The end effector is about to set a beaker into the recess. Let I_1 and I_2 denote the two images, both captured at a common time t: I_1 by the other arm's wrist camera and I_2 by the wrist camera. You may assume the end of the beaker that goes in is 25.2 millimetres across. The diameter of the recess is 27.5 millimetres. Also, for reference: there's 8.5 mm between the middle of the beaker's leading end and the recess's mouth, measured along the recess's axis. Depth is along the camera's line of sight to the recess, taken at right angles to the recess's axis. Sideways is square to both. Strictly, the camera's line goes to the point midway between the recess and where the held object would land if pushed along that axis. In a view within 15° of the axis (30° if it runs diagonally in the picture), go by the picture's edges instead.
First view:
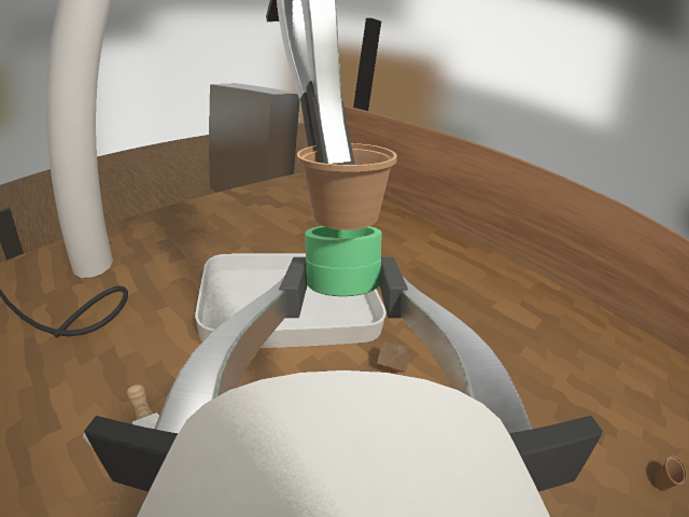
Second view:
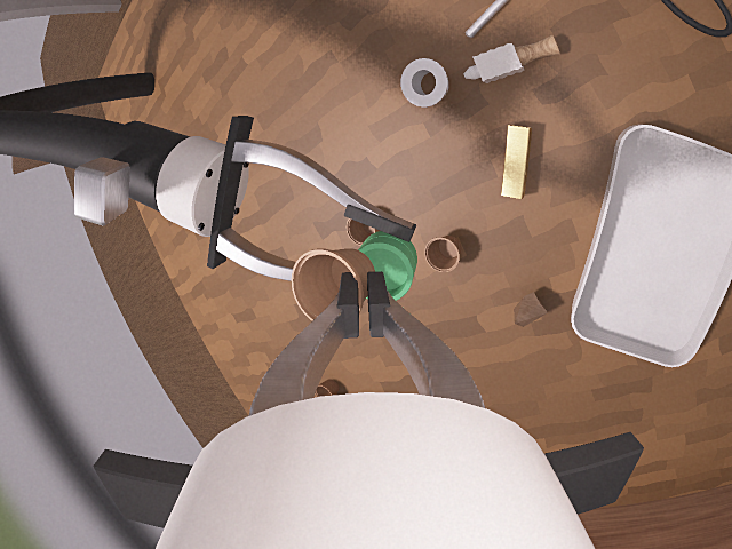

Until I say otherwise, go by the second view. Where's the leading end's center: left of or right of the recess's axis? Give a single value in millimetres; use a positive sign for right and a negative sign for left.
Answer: -12.2
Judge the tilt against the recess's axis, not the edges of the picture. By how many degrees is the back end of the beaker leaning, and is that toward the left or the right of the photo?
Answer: 14°, toward the left.
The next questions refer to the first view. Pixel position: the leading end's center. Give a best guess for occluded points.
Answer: (346, 216)
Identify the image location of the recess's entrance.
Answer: (343, 231)
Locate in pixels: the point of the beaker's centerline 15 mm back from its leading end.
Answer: (346, 179)
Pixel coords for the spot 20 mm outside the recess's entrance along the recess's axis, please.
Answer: (342, 184)
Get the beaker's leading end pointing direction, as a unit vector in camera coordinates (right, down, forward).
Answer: [-0.01, 0.87, 0.49]
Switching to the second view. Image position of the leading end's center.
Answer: (352, 273)
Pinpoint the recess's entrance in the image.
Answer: (380, 274)
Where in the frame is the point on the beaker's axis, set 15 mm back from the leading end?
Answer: (336, 283)
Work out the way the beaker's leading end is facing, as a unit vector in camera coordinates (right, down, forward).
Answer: [0.46, -0.28, 0.85]
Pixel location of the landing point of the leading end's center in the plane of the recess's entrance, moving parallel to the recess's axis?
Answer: (356, 267)
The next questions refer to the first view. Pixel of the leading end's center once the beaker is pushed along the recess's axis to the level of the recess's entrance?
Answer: (346, 237)
